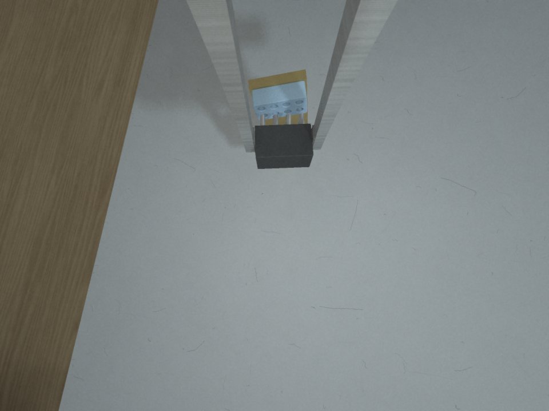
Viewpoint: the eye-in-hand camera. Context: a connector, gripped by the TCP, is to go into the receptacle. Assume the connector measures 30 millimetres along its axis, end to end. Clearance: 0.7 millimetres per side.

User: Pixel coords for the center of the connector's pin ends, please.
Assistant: (281, 119)

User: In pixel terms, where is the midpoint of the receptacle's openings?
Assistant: (281, 109)

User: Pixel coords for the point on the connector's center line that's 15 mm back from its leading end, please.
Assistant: (282, 140)

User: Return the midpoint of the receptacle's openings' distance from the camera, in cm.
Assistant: 16.6 cm

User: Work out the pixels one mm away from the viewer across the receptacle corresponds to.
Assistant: 0.9

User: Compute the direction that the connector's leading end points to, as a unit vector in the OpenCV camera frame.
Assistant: [-0.04, -0.97, 0.25]

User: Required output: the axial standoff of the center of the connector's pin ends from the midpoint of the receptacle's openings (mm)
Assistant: 8.3 mm

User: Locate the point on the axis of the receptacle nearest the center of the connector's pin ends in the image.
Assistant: (282, 121)

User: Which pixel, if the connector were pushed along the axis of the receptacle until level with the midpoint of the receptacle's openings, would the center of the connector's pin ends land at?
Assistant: (280, 107)

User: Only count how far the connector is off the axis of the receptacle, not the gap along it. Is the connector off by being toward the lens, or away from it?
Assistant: Toward the lens, 2.0 mm.

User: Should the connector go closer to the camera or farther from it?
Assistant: Farther

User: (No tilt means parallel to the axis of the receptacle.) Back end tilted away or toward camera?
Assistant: toward

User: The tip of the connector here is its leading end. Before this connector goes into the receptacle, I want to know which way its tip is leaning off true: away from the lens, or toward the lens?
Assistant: Away from the lens

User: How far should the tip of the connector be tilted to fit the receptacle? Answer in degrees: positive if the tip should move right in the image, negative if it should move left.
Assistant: -2°

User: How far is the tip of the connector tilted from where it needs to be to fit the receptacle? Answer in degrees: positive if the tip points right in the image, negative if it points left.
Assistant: +2°

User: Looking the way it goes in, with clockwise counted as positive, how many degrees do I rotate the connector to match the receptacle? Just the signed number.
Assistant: -8

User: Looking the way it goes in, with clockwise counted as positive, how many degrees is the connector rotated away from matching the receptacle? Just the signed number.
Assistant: +8

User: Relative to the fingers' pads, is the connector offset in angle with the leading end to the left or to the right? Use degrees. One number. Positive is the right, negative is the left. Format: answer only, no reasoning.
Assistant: 0

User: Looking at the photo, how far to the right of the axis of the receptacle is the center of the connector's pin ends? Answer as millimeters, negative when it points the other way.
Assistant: -0.2
